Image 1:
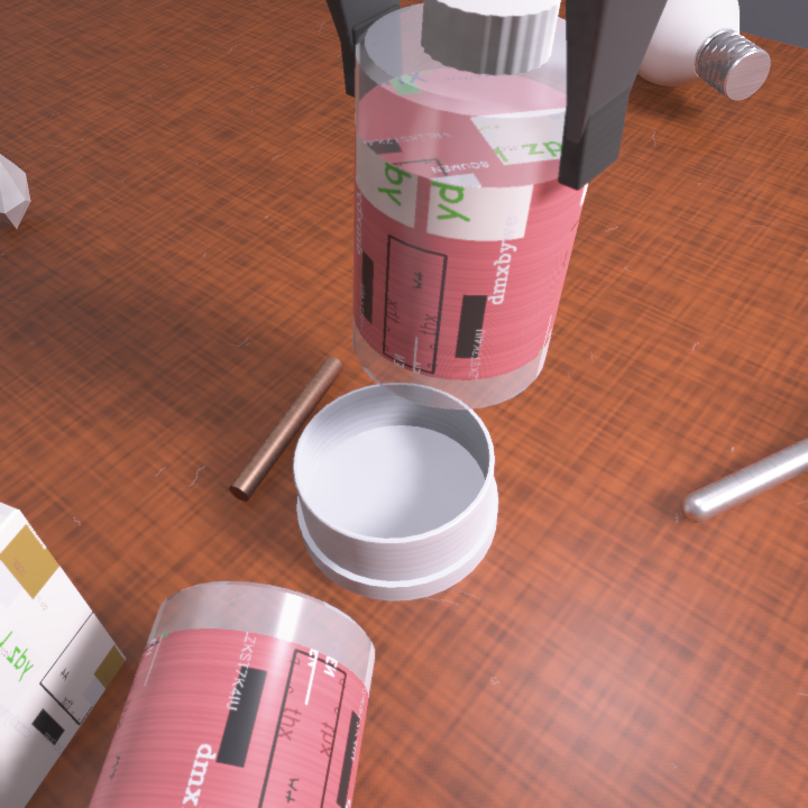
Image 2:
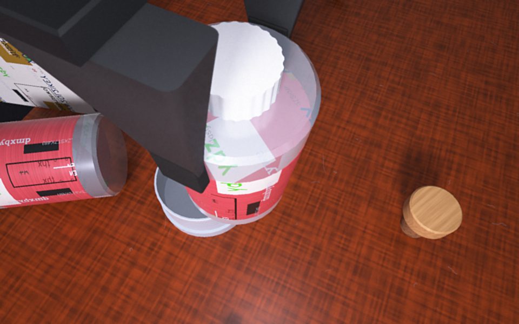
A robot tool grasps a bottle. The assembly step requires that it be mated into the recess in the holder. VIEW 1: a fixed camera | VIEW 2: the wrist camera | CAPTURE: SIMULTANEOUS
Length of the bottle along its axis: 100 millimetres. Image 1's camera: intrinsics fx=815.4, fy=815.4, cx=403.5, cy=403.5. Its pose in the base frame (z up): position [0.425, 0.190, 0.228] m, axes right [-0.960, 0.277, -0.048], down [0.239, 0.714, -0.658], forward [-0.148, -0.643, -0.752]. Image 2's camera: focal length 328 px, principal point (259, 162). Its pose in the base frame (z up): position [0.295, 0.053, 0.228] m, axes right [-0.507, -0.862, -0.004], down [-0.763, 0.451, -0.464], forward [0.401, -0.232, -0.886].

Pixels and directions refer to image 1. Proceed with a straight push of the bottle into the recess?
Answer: No. Tilt the bottle's back end 6 deg left and 2 deg to the near side, pivoting on its leading end. Move the bottle 18.5 mm left and 21.3 mm to the near side. Then slide it straight in.
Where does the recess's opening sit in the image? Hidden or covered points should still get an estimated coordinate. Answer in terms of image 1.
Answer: (393, 455)
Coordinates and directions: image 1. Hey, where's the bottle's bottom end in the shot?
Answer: (448, 344)
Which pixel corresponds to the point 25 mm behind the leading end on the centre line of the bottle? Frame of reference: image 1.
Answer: (457, 277)
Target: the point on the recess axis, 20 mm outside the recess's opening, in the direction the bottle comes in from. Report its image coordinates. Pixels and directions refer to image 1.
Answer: (389, 413)
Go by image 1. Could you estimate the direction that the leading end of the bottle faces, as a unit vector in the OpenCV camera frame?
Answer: [-0.05, 0.69, 0.72]
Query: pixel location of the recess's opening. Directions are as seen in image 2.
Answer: (200, 175)
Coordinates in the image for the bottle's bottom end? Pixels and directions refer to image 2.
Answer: (236, 175)
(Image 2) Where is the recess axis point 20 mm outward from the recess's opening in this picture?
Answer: (195, 161)
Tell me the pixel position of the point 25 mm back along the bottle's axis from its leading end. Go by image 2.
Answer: (236, 158)
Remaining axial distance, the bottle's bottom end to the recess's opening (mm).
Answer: 25.5 mm
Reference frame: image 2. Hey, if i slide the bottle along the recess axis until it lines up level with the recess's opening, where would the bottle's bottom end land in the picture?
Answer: (238, 192)
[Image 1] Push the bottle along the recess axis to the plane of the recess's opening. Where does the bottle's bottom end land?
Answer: (449, 400)
